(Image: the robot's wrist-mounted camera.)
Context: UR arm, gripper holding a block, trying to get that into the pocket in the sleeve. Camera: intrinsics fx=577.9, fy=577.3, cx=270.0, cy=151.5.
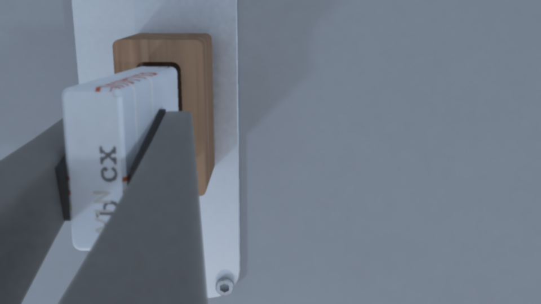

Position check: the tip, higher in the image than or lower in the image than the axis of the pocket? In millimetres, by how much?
lower, 0.4 mm
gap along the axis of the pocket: 3.0 mm
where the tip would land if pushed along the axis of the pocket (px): (160, 122)
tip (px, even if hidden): (158, 124)
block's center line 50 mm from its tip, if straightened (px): (110, 180)
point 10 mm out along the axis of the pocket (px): (153, 128)
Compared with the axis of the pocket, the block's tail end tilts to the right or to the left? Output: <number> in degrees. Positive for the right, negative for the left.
-1.8
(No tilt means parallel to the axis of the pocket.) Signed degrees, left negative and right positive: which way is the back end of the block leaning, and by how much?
-1.8°
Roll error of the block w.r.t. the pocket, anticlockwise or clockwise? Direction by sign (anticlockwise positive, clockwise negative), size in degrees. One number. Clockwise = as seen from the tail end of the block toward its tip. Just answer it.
0.0
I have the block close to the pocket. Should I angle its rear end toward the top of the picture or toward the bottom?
Bottom
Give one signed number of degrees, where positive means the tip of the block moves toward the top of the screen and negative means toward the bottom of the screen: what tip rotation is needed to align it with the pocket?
2.9
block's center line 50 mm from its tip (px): (101, 167)
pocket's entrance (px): (160, 120)
